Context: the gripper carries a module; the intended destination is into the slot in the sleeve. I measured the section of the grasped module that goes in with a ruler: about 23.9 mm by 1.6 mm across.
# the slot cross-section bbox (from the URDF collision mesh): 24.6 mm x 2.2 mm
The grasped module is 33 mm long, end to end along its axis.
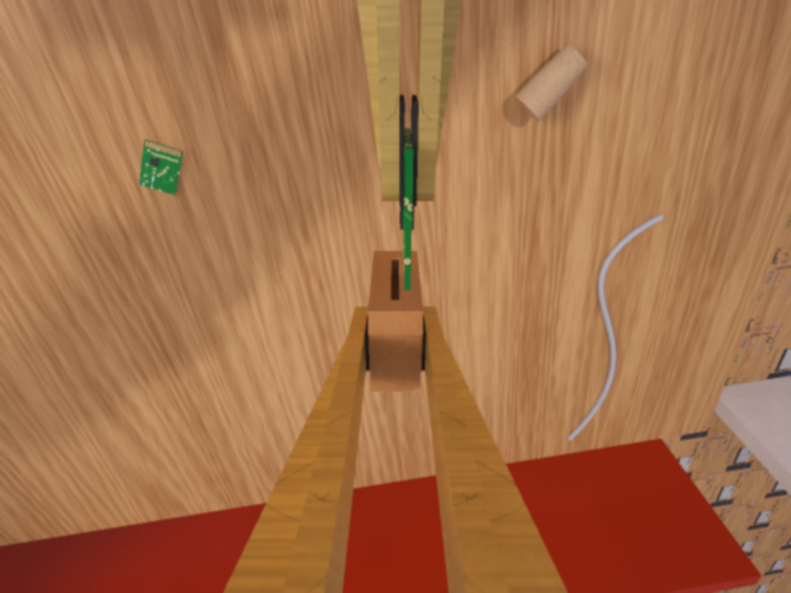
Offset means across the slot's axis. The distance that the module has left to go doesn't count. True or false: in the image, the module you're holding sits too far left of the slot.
False

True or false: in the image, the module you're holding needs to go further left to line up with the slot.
True

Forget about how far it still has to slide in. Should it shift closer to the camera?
No

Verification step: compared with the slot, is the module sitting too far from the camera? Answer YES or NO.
NO

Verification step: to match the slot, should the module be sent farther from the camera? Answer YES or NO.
YES
